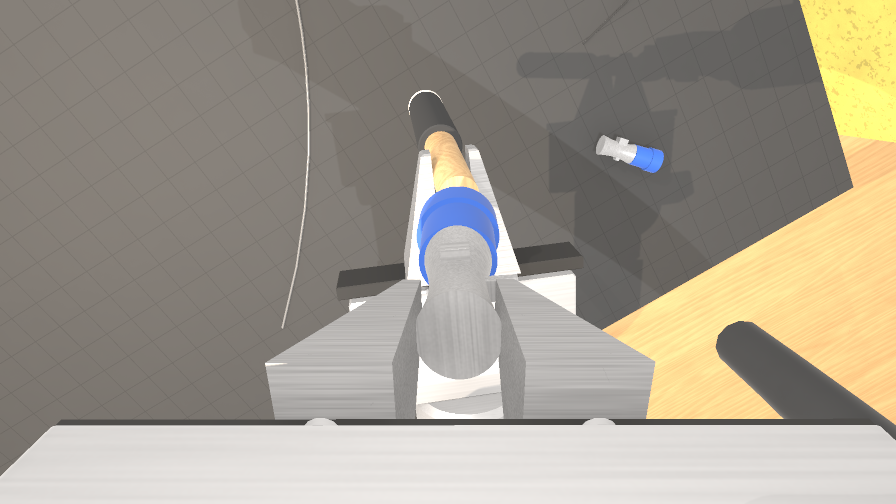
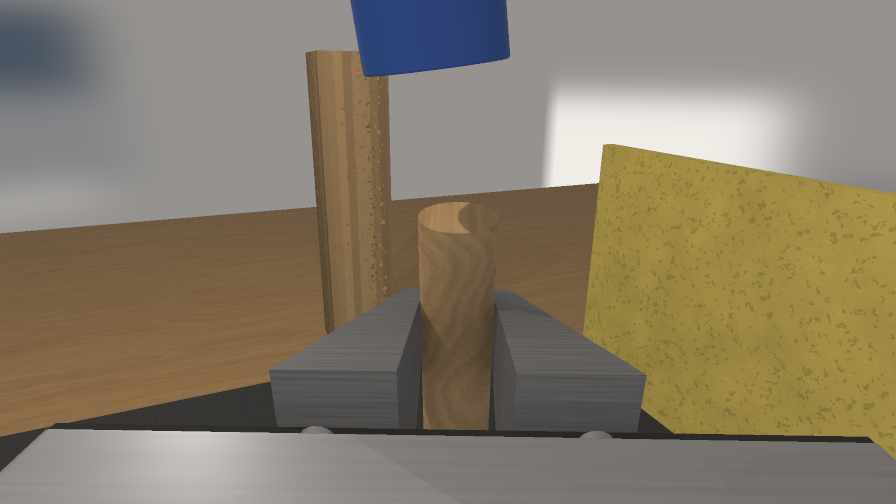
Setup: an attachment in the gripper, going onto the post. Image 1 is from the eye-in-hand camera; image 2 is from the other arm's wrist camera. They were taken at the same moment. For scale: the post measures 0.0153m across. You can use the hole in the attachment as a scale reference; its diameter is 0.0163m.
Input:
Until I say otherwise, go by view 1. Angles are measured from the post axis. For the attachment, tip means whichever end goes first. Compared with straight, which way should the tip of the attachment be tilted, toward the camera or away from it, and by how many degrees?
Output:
Toward the camera, 7°

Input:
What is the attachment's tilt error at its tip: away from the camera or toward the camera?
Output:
The tip is off by 7° away from the camera.

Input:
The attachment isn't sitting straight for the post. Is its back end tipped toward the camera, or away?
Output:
Toward

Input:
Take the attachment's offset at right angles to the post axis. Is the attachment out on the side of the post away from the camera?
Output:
No

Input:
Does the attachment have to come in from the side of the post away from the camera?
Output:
No

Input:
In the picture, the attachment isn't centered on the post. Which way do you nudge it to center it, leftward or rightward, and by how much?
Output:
Rightward, 3.5 mm

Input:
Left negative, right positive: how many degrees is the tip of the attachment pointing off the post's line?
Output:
6°

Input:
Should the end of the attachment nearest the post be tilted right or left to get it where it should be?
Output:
left
